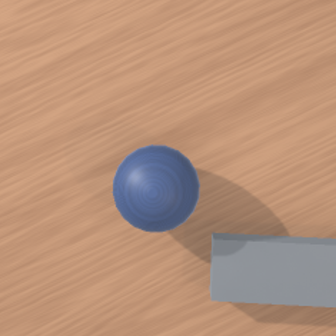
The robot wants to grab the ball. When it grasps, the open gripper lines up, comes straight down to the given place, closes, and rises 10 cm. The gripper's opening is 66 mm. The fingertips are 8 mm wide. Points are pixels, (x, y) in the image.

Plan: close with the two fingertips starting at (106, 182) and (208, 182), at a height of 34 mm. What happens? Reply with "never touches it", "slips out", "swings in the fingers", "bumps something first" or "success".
success
